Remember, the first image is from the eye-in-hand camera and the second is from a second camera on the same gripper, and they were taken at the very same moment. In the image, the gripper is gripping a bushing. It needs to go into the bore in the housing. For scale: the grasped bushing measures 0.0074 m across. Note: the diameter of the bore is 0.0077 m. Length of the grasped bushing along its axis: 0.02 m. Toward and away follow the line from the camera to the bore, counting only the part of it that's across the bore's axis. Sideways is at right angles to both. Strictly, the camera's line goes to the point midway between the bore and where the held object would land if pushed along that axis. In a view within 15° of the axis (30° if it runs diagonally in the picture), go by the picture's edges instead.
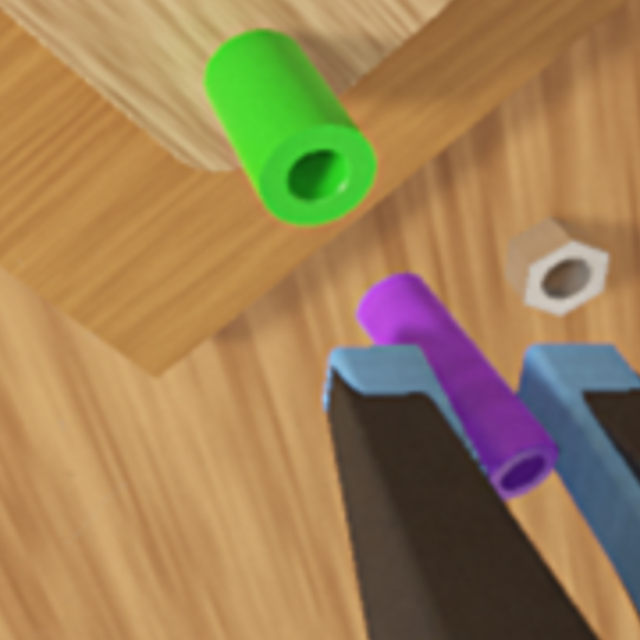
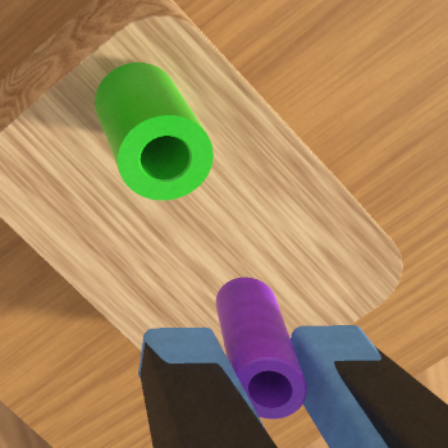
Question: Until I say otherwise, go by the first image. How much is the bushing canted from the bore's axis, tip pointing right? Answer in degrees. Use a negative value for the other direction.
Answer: -5
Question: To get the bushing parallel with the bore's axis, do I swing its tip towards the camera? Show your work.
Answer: If it were straight, the bushing would be seen about 47° from end-on
It's seen about 58° from end-on
Its back end leans 58 - 47 = 11° away from the camera, so its tip points towards the camera
Final answer: No
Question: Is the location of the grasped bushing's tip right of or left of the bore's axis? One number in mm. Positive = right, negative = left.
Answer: -0.3
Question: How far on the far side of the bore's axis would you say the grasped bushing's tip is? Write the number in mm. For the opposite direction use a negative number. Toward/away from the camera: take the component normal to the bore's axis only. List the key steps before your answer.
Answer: The first image: tip at (391, 300), bore at (317, 176)
The second image: tip at (245, 303), bore at (165, 158)
Let g be the gap along the axis, d the offset away from the first image's camera, and s the offset to the right in the first image
s ≈ -0.3 mm
In the first image it looks 13.6 mm out along the axis: 0.66 g + 0.76 d = 13.6
In the second image it looks 20.9 mm out along the axis: 0.47 g - 0.88 d + 0.05 s = 20.9
Solving: g = 29.7 mm, d = -7.9 mm
Final answer: -7.9
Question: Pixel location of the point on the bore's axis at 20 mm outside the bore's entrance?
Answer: (384, 283)
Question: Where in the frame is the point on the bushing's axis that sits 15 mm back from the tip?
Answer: (487, 426)
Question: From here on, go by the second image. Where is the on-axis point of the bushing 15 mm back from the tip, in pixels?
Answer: (263, 365)
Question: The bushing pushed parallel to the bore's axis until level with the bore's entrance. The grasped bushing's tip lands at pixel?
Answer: (189, 195)
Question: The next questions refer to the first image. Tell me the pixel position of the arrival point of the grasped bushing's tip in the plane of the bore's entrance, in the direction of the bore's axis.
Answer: (288, 134)
